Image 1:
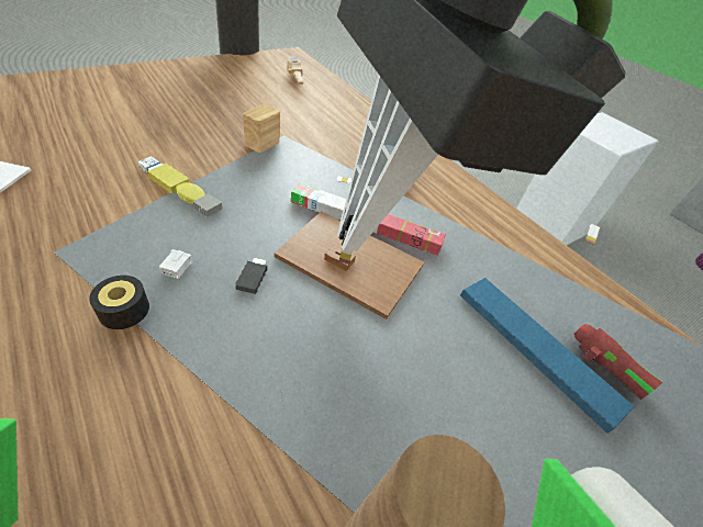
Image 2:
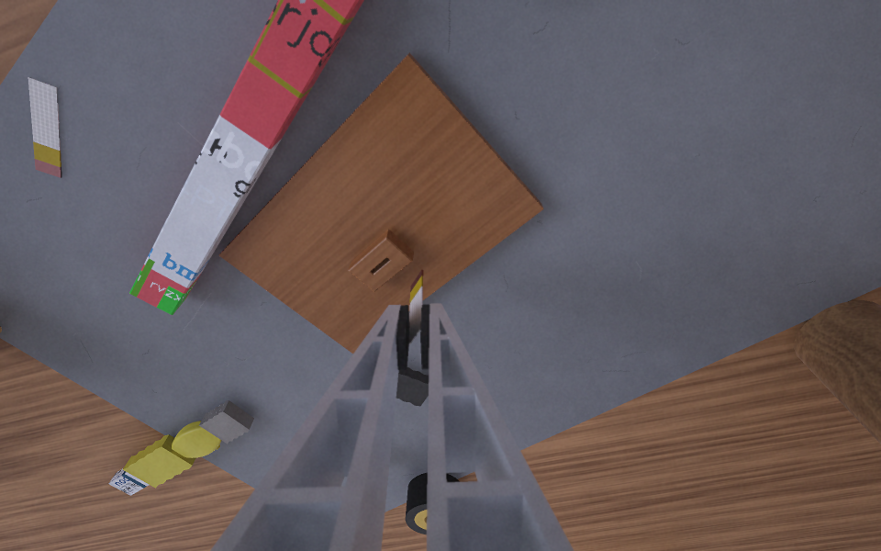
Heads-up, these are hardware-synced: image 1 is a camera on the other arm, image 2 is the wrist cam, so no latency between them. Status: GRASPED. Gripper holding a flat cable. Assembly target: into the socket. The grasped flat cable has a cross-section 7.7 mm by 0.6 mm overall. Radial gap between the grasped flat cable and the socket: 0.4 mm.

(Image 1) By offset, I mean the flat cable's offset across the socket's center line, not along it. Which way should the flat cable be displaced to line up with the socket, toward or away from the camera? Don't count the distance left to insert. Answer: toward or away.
away

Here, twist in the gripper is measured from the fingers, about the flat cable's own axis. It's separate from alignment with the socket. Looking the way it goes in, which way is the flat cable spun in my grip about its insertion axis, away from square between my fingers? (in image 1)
Clockwise

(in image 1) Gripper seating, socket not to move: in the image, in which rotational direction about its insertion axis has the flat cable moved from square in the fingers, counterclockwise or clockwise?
Clockwise

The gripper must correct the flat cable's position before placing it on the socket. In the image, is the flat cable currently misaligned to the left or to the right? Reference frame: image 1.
To the right

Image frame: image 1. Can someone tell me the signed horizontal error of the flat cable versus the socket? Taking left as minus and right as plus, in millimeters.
+4 mm

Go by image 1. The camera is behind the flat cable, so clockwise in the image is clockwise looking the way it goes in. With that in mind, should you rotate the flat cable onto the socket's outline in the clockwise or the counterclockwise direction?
Rotate it in the clockwise direction.

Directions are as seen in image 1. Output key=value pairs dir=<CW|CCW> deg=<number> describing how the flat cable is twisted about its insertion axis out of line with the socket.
dir=CCW deg=16
